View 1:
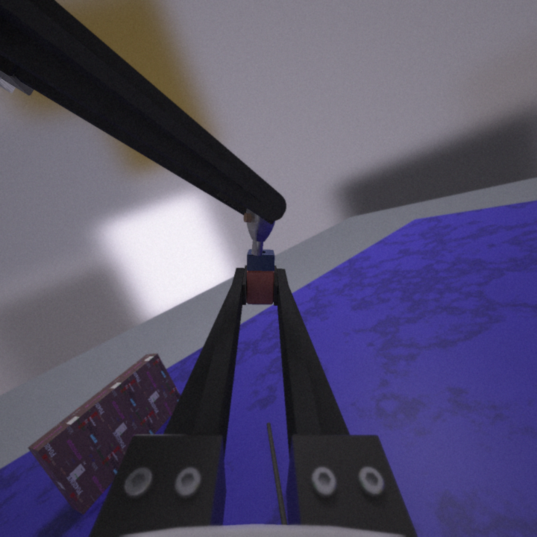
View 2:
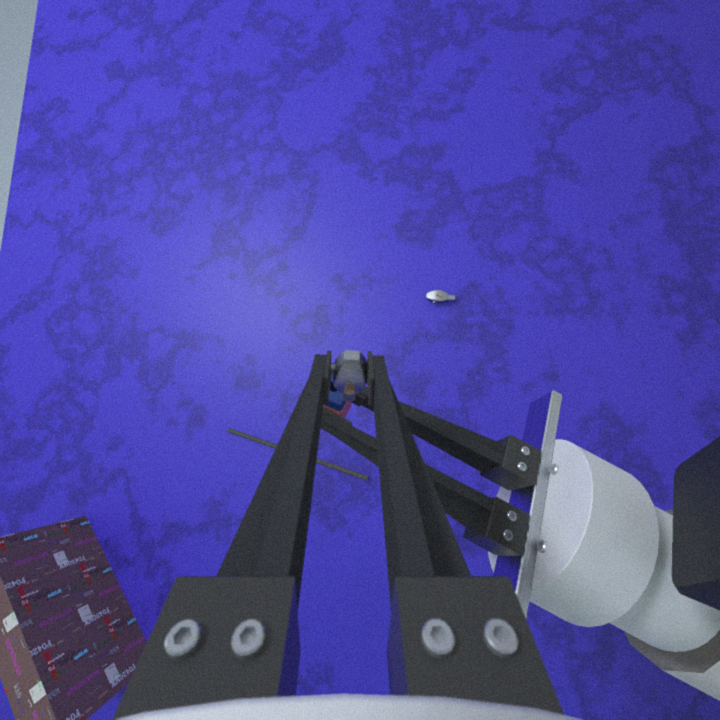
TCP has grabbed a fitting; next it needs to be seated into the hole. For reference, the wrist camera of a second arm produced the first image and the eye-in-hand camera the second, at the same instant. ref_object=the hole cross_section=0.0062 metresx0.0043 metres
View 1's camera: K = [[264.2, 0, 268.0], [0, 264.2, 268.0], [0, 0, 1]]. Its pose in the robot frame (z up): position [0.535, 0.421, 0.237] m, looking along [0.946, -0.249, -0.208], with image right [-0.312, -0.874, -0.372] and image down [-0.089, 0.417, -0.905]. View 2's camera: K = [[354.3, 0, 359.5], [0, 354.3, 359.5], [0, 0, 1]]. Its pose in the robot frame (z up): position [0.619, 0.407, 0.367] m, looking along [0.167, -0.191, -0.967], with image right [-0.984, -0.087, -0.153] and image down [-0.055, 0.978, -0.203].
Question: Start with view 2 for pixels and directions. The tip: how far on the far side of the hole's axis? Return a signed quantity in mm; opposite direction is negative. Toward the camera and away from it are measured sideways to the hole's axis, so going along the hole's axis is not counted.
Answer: -6
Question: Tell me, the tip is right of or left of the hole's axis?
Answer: Right
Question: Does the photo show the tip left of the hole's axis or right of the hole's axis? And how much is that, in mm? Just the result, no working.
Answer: Right, 7 mm
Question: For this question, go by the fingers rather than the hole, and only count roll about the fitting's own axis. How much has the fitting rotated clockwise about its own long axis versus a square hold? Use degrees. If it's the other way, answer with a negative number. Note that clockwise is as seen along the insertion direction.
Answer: 0
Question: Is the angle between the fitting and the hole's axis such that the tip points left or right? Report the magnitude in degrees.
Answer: Left, 2 degrees
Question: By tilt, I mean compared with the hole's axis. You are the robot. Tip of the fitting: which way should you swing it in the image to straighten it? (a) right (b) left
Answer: a
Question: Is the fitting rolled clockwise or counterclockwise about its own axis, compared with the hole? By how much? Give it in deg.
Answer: Counterclockwise, 25 degrees
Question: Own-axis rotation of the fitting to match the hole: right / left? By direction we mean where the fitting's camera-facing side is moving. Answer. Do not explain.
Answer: Left
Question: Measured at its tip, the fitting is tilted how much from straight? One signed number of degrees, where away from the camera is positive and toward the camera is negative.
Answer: -5°
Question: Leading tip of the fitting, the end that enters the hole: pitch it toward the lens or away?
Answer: Away
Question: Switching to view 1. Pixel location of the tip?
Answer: [256, 254]
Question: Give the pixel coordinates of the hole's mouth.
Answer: [260, 252]
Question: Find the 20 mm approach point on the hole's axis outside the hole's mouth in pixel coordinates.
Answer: [261, 208]
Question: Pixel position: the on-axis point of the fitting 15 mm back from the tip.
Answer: [260, 220]
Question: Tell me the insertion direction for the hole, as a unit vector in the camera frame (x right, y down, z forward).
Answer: [-0.03, 0.97, 0.24]
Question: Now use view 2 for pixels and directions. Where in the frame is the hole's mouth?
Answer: [332, 386]
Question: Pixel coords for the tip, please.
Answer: [348, 397]
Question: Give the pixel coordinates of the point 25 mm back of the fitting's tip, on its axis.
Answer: [351, 362]
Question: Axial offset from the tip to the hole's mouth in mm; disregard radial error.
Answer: 0 mm
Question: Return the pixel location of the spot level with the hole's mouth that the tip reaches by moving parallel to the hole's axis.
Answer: [348, 397]
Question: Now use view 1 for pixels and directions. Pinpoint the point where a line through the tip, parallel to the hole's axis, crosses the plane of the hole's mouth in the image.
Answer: [256, 255]
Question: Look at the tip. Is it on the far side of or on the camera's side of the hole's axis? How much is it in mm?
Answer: Camera's side, 9 mm
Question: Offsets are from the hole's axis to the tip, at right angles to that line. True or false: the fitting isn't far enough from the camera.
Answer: True
